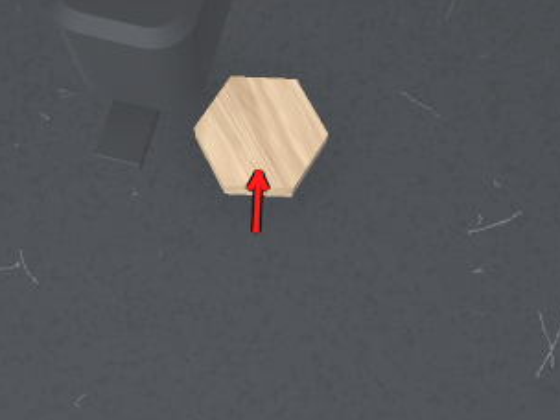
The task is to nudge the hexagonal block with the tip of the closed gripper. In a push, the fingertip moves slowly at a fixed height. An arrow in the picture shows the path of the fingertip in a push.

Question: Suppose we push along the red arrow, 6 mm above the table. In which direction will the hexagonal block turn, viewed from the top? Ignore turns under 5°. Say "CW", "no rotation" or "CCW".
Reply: no rotation
